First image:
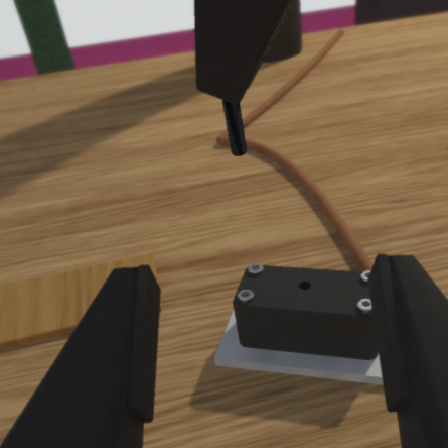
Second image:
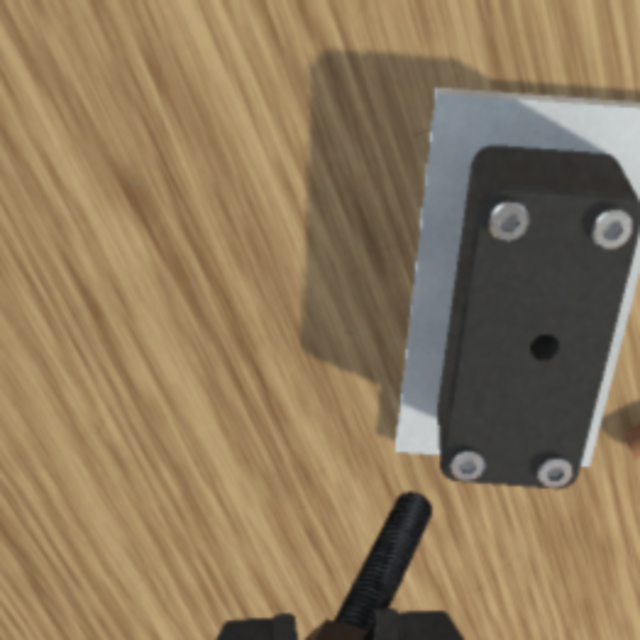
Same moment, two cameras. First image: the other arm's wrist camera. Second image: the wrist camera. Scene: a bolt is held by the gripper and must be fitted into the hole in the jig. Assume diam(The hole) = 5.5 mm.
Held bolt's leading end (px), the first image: (239, 151)
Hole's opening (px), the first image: (304, 285)
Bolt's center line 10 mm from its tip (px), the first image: (234, 126)
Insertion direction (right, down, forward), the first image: [0.10, 0.81, 0.58]
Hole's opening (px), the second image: (544, 347)
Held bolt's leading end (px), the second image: (414, 506)
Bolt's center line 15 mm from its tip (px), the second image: (377, 583)
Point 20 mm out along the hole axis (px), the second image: (557, 398)
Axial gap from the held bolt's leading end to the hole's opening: 75 mm
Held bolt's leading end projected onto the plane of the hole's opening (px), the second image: (411, 271)
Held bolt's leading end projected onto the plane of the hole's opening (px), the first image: (262, 326)
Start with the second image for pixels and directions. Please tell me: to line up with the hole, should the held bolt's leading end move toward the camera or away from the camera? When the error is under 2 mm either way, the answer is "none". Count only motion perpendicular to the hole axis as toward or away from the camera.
Away
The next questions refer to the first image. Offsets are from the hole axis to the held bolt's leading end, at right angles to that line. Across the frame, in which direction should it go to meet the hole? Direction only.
right
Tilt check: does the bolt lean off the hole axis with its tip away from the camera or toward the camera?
Away
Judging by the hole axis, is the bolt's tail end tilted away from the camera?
No
